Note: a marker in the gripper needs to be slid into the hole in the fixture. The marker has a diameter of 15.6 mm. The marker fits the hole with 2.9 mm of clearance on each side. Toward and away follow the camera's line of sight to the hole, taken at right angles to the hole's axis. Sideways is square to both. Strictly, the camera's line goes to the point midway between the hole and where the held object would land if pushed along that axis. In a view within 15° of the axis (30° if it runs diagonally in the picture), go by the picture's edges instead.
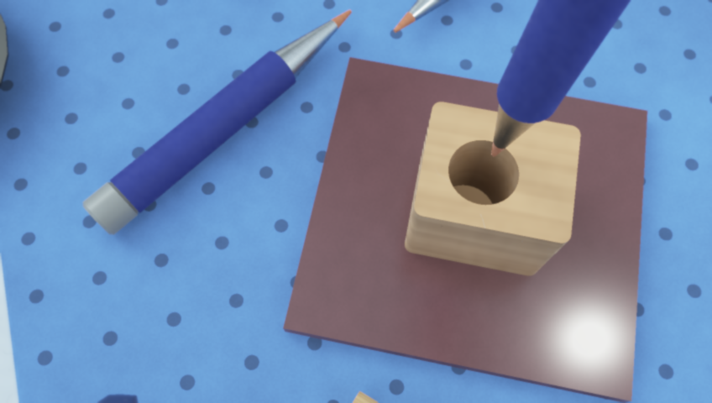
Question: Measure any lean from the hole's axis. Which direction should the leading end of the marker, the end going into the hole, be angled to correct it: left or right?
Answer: right
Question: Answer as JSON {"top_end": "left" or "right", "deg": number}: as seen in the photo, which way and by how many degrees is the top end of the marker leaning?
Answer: {"top_end": "right", "deg": 2.1}
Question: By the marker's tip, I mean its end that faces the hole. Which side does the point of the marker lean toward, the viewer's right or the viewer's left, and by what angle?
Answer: The viewer's left, 2.1°
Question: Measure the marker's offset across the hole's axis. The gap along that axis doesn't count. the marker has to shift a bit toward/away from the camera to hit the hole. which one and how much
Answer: toward, 7 mm
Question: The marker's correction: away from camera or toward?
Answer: Toward the camera.
